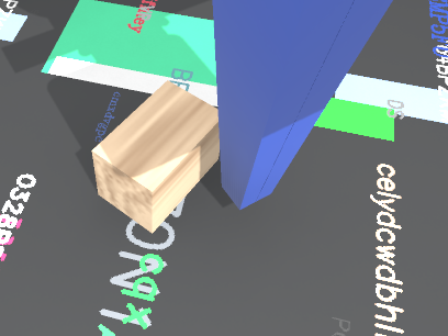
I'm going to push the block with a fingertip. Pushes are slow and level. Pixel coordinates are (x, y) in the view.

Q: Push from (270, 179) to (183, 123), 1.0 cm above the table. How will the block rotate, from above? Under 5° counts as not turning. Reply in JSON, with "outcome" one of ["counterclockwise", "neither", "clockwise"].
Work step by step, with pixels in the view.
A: In the view, it goes mostly left.
The center of mass is at (160, 155). Projected to the push's height, it's at (159, 160).
The push's line passes above the center of mass.
Pushing left, above the center of mass, turns it counterclockwise.
Answer: {"outcome": "counterclockwise"}
